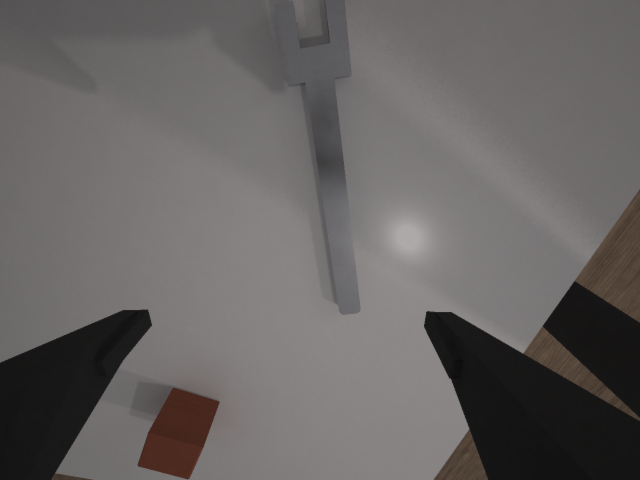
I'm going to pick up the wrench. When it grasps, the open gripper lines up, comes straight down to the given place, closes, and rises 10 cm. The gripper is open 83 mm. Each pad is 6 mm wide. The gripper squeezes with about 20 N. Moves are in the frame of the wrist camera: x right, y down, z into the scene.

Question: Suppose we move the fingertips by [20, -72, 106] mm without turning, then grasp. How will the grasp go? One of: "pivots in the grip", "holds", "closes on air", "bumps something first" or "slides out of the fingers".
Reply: holds

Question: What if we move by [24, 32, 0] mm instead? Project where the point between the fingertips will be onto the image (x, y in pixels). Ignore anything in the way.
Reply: [368, 421]

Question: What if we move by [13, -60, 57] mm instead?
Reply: [325, 167]

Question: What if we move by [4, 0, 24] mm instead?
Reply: [304, 301]

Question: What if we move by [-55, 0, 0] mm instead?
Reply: [105, 317]

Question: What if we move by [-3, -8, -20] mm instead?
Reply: [266, 304]

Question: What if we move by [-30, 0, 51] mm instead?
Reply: [237, 289]

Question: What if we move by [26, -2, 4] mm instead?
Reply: [372, 307]
